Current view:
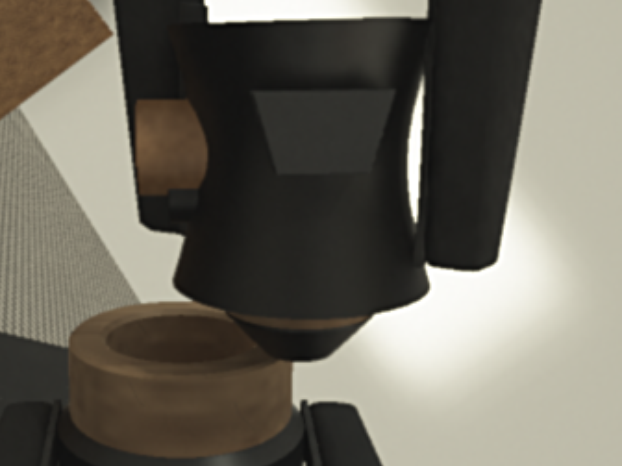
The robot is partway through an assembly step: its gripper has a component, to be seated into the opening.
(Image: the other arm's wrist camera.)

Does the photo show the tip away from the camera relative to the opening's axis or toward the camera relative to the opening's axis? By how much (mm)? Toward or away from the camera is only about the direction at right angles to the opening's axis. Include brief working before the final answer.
Tip at (298, 349), opening at (180, 333)
Gap along the axis ≈ 1.2 mm
Pushed straight in, it lands at (297, 360)
Its miss has a component of 23.8 px toward the camera
Scale that way ≈ 3.16 px/mm
Offset = 23.8 / 3.16 = 7.5 mm
=> toward, 7.5 mm
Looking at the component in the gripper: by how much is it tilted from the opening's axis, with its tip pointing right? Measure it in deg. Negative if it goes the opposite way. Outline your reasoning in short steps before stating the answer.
Tip at (298, 349)
30 mm back along its center line: (300, 60)
If it were straight, that would be at (306, 60)
The difference has a component of 5.7 px left
At about 10.23 px/mm, that's 5.7 / 10.23 = 0.6 mm
Its back end leans asin(0.6 / 30) = 1° that way, so its tip points right
=> 1
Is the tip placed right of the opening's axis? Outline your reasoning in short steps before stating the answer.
Tip at (298, 349), opening at (180, 333)
Gap along the axis ≈ 1.2 mm
Pushed straight in, it lands at (297, 360)
Its miss has a component of 117.2 px right
Scale that way ≈ 9.05 px/mm
Offset = 117.2 / 9.05 = 13.0 mm
=> yes
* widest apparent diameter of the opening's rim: 150 px
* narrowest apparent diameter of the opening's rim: 51 px
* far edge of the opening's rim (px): (185, 310)
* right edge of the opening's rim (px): (256, 335)
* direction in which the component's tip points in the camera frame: [0.02, 0.98, 0.19]
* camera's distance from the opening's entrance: 9.5 cm
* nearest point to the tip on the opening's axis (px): (180, 323)
